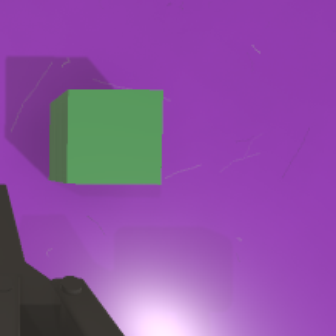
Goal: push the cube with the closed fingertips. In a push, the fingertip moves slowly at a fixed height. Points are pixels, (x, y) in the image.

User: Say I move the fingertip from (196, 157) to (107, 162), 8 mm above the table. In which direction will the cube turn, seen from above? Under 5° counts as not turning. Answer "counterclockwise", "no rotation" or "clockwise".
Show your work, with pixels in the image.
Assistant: In the image, it goes mostly left.
The center of mass is at (99, 139). Projected to the push's height, it's at (91, 141).
The push's line passes below the center of mass.
Pushing left, below the center of mass, turns it clockwise.
Answer: clockwise
